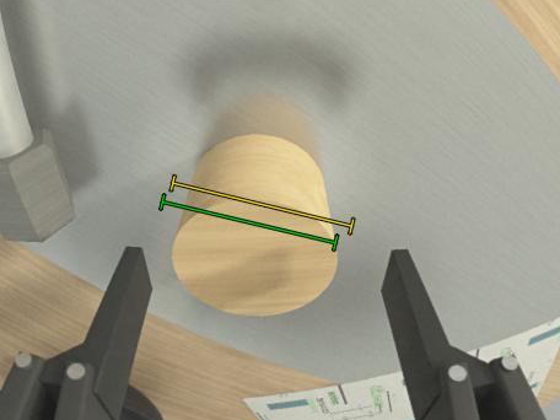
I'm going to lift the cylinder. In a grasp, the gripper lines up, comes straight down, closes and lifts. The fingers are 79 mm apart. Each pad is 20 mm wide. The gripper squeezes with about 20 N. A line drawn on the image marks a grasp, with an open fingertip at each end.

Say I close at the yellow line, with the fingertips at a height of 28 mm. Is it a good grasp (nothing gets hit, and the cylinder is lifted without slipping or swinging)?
Yes.
